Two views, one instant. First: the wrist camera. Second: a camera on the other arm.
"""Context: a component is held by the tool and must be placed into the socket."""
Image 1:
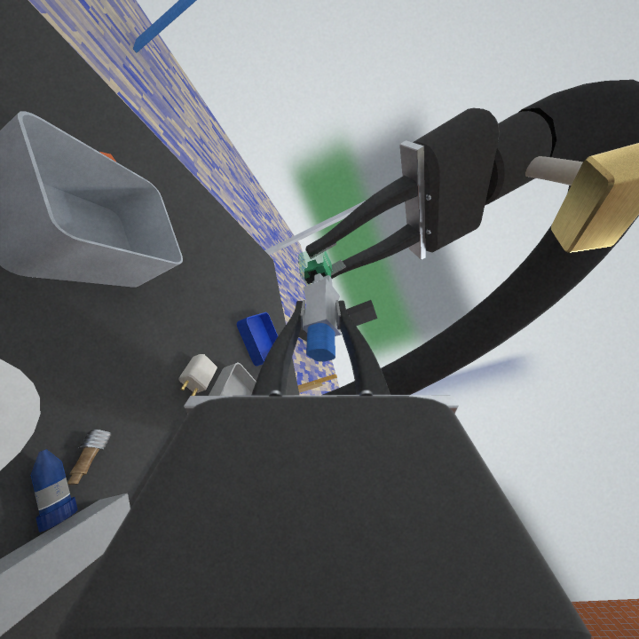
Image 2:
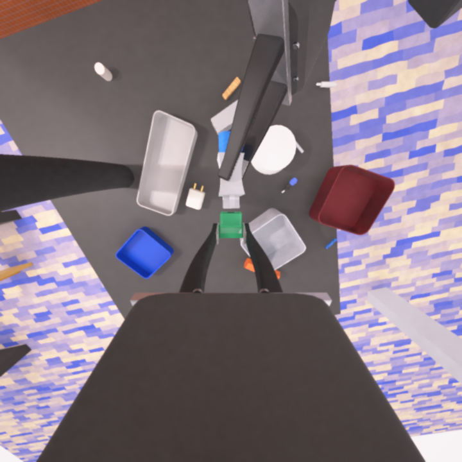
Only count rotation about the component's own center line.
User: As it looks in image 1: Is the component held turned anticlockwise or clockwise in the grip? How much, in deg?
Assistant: Anticlockwise, 30 deg
